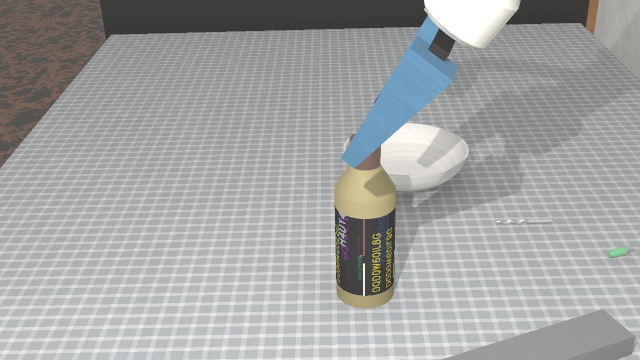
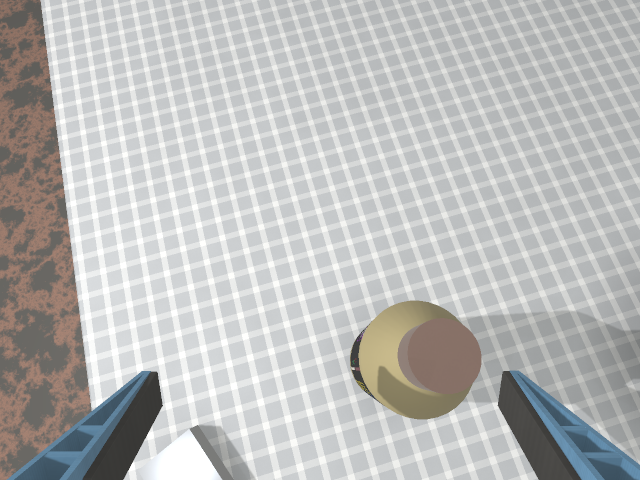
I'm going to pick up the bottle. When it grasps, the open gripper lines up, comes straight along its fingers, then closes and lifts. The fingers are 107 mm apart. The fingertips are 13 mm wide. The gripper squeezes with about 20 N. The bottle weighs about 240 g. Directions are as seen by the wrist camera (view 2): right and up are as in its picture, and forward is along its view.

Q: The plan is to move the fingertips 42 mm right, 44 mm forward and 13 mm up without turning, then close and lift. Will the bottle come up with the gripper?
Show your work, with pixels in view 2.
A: Open fingertips: (300, 321) and (556, 320)
Their height above the table: 153 mm
Way in: clear.
The fingers overlap it by 20 mm from their tips.
Width at the pads: 27 mm
Once gripped, the pads press on it head-on.
Weight: about 240 g
Center of mass: (402, 359)
The pads can hold that.
Answer: Yes.
